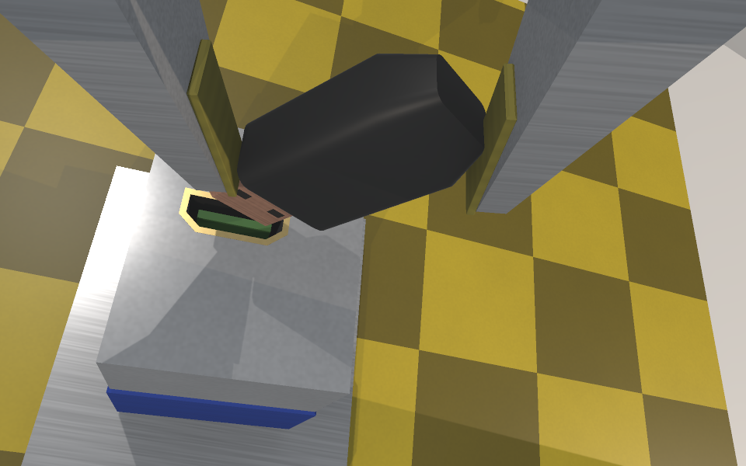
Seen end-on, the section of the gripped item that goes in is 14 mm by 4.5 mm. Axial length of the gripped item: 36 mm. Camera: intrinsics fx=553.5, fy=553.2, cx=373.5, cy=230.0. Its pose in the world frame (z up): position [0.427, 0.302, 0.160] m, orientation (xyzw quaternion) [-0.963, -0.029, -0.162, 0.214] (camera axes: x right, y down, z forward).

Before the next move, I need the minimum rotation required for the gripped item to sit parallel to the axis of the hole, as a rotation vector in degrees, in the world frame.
[-1, -34, 0]

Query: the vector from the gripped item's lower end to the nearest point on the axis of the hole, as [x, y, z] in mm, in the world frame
[-0.1, -0.2, 0.0]

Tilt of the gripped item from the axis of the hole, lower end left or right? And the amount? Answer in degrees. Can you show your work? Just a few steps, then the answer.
Lower end at (241, 199)
30 mm back along its center line: (416, 123)
If it were straight, that would be at (278, 60)
The difference has a component of 155.8 px right
At about 9.41 px/mm, that's 155.8 / 9.41 = 16.6 mm
Its rear end leans asin(16.6 / 30) = 34° that way, so its lower end points left
Final answer: Left, 34°

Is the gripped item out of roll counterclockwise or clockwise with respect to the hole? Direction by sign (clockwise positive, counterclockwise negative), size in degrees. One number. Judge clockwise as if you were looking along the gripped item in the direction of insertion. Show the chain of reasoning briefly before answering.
Across its lower end, its midline runs from (238, 212) to (243, 186)
Matched to the hole, that would run from (238, 212) to (243, 186)
So it's rolled about 0°
Final answer: 0

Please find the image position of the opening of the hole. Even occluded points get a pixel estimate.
(235, 218)

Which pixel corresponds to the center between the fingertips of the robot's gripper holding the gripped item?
(353, 183)

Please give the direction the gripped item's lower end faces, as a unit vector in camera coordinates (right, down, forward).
[-0.80, 0.26, 0.55]

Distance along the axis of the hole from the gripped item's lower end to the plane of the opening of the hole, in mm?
6.3 mm

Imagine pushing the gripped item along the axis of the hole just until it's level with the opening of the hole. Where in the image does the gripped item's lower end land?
(236, 217)
